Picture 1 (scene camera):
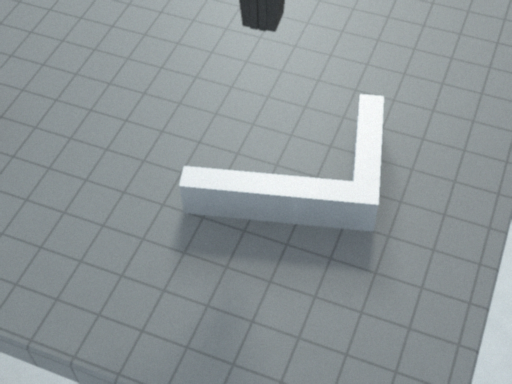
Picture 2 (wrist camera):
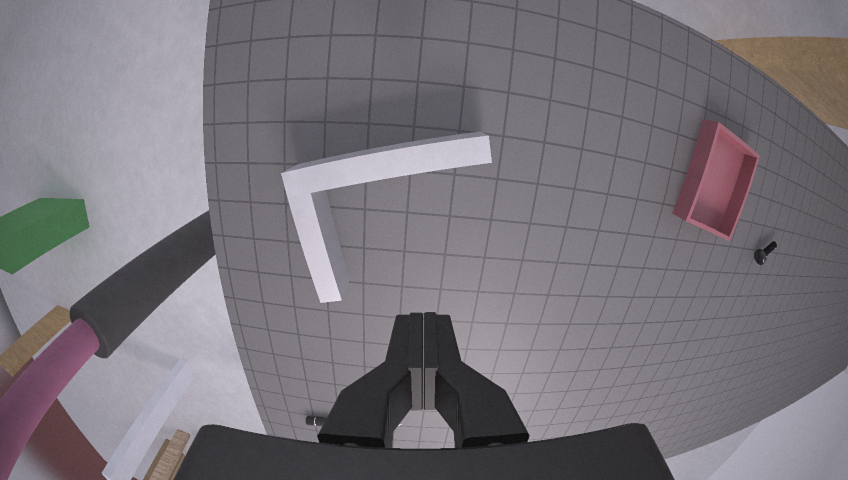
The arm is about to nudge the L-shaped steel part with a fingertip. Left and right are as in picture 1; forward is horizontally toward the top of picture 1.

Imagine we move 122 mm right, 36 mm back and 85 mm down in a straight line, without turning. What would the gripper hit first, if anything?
Nothing
